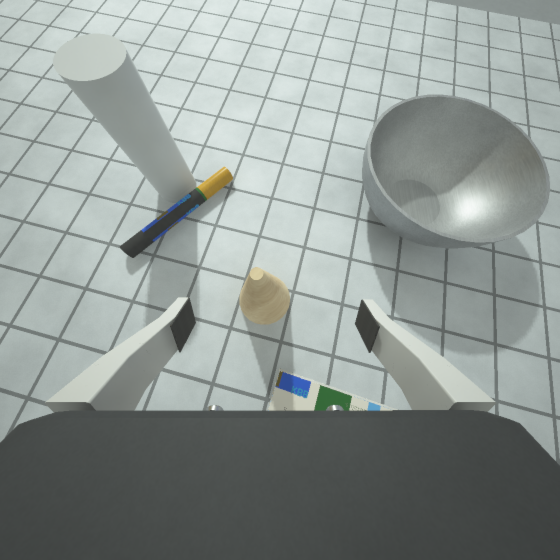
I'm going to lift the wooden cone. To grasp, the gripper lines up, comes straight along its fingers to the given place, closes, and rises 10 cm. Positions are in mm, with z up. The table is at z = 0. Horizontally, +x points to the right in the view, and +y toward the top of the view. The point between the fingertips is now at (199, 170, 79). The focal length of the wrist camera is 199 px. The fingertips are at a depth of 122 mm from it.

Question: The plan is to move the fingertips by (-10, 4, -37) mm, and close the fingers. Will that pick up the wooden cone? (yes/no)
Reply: no
